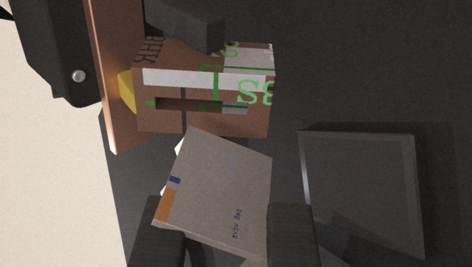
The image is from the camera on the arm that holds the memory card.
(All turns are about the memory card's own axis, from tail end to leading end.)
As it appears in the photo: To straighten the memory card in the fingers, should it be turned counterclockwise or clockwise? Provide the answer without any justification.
Counterclockwise
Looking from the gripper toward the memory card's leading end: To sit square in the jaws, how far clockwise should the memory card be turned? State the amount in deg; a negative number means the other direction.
-19
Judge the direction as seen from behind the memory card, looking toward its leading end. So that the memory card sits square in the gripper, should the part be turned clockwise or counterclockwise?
Counterclockwise
